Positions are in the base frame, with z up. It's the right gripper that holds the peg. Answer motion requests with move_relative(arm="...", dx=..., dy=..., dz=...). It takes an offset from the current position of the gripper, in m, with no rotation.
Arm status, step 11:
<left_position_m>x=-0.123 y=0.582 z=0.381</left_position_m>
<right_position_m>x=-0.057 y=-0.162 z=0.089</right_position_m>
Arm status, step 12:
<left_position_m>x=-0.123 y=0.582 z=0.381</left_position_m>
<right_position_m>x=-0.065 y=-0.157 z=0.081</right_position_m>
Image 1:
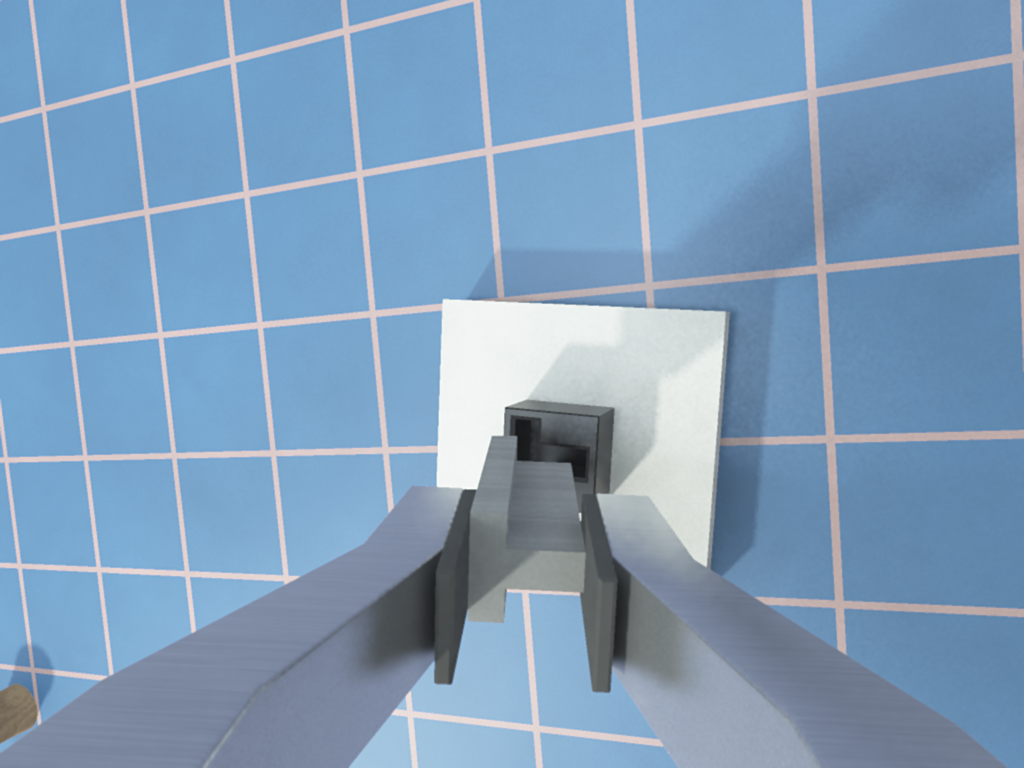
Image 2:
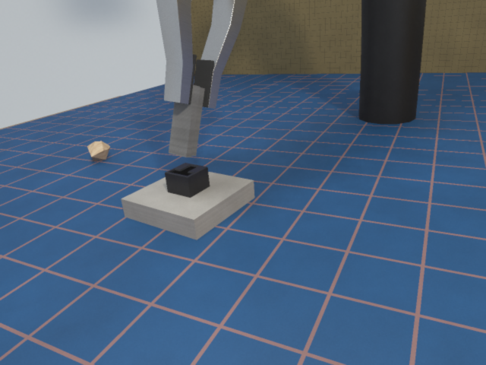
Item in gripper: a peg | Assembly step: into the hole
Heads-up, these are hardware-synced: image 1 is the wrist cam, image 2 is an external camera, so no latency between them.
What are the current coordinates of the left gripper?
x=-0.123 y=0.582 z=0.381
